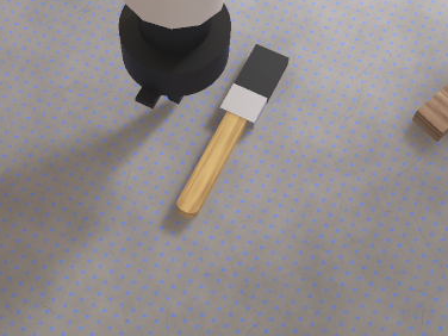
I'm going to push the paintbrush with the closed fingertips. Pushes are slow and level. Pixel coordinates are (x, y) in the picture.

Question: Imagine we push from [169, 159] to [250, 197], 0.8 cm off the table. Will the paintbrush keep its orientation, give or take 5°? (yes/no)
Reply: no
